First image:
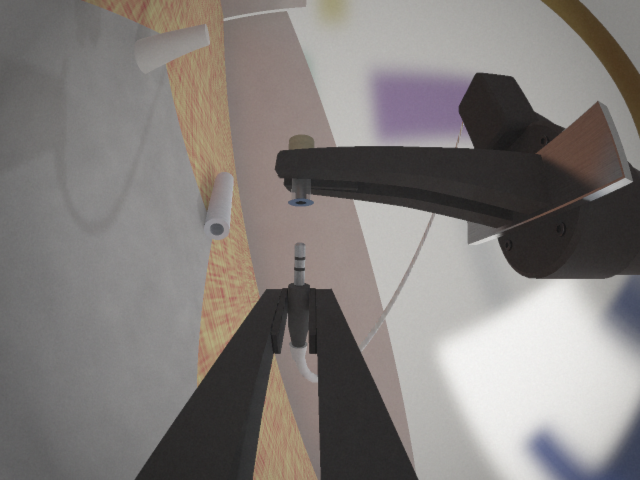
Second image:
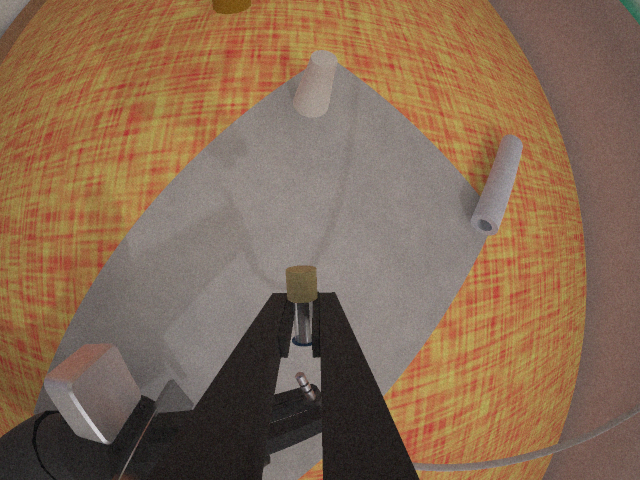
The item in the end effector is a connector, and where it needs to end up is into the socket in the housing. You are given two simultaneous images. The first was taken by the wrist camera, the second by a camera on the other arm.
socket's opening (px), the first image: (300, 202)
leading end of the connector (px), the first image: (300, 243)
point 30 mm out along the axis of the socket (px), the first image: (301, 292)
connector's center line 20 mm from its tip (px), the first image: (298, 302)
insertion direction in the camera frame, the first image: [-0.02, -0.99, 0.16]
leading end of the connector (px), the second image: (299, 374)
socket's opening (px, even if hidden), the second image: (305, 339)
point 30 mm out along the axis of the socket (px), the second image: (310, 404)
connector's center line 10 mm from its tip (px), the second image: (308, 392)
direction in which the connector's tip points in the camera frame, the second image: [-0.32, -0.93, -0.20]
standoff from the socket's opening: 14.3 mm
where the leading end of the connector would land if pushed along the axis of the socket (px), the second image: (296, 340)
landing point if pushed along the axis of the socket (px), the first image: (300, 199)

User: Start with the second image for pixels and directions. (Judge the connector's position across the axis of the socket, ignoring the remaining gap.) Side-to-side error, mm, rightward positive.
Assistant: -3.0 mm

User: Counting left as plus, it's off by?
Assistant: 3.0 mm

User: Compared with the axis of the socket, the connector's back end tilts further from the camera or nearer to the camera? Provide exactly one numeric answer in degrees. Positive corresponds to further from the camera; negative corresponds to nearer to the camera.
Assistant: 3

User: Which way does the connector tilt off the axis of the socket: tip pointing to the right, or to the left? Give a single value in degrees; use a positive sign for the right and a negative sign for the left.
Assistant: -17

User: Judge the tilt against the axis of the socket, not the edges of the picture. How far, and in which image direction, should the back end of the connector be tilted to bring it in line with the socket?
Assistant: 17° to the left

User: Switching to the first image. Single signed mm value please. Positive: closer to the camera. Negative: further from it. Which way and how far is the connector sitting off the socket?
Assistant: 3.0

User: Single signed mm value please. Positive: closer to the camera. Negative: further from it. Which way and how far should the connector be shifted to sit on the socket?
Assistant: -3.0
